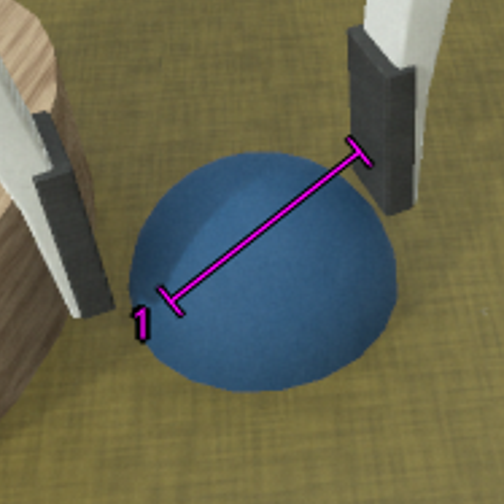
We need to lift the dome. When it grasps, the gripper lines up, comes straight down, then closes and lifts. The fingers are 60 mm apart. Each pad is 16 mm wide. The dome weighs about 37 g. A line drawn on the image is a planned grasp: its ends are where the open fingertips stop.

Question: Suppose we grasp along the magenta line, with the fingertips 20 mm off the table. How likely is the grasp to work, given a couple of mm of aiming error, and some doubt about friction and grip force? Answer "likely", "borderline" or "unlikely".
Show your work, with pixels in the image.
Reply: Open fingertips: (170, 301) and (359, 151)
Way in: clear.
The fingers overlap it by 10 mm from their tips.
They meet a corner or a slope.
That's too steep for friction to hold.
Answer: unlikely
